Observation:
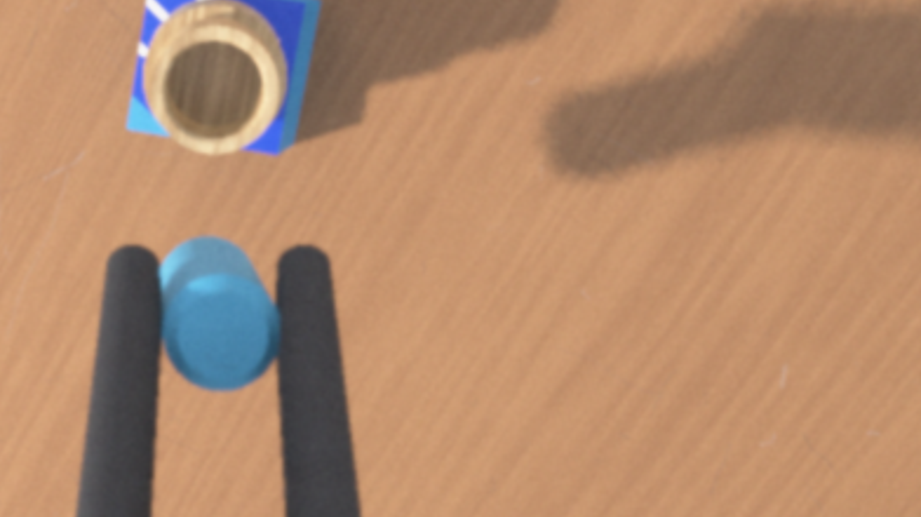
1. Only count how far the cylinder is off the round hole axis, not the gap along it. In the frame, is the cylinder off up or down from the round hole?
down
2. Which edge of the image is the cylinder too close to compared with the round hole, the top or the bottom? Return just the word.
bottom
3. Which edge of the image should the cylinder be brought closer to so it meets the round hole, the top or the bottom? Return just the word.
top
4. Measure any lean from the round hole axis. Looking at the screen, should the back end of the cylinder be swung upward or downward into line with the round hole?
downward
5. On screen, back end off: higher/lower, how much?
Higher, 7°
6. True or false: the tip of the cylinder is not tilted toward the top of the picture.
True
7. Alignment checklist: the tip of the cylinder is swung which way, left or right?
left
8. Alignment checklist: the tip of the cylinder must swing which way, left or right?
right
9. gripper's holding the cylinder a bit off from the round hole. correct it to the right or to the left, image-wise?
to the right
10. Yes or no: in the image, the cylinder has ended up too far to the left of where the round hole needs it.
Yes
